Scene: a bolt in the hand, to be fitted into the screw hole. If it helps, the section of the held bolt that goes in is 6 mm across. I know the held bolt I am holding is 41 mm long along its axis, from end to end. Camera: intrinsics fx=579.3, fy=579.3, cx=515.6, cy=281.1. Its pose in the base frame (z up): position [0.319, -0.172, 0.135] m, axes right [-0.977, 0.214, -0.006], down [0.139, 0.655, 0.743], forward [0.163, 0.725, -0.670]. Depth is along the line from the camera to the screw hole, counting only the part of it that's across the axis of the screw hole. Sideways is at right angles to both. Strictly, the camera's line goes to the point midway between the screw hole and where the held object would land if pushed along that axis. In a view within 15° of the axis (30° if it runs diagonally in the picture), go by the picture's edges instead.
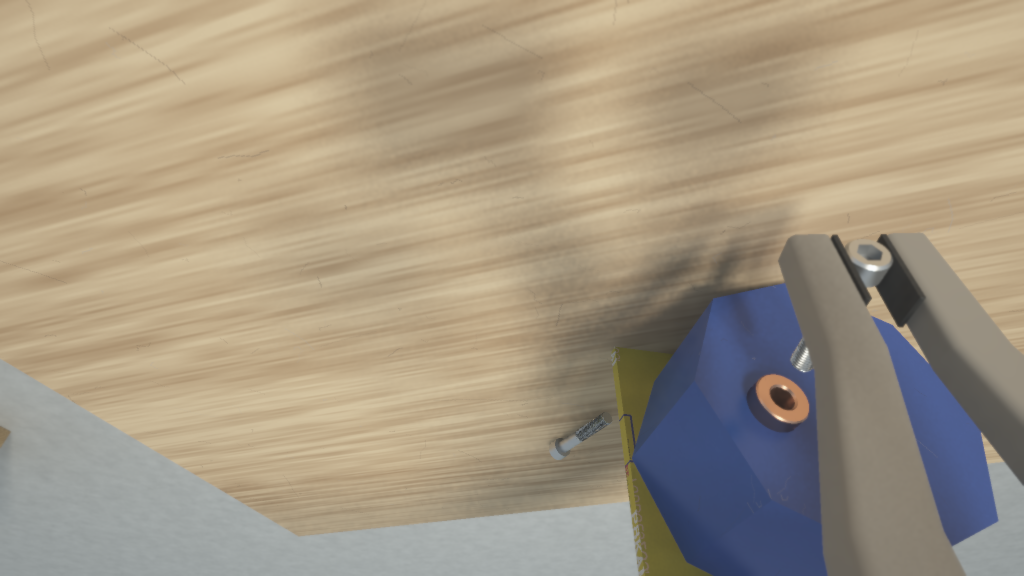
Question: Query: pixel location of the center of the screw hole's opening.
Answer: [783, 397]
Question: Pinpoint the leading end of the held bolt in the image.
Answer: [801, 362]
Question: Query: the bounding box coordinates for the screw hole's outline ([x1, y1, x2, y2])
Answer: [771, 386, 795, 408]
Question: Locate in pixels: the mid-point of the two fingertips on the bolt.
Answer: [850, 249]
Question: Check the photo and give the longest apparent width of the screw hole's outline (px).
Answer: 28
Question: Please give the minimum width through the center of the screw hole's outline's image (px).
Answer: 18
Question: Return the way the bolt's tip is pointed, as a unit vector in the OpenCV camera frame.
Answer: [0.02, 0.67, 0.74]
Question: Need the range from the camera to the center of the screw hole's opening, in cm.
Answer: 17.7 cm
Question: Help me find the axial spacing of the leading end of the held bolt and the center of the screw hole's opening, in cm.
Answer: 1.2
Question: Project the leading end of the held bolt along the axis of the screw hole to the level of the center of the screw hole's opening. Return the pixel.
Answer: [777, 386]
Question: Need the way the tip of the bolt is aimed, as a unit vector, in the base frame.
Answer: [0.20, 0.98, 0.00]
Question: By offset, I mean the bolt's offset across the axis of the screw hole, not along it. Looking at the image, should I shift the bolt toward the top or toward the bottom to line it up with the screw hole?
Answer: Shift it toward the bottom of the image.
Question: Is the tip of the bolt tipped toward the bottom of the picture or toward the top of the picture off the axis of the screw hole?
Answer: Down
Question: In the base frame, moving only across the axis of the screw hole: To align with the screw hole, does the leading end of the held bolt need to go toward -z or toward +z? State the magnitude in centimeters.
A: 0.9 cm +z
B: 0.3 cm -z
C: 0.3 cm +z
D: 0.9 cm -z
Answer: C
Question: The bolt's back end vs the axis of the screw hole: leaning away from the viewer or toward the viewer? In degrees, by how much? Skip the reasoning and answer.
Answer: 10 deg toward
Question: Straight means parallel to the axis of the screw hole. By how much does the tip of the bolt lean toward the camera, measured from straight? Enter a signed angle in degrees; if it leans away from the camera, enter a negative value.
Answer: -10°
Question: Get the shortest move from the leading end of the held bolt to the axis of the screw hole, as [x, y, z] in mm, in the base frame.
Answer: [-0.7, 0.3, 3.2]
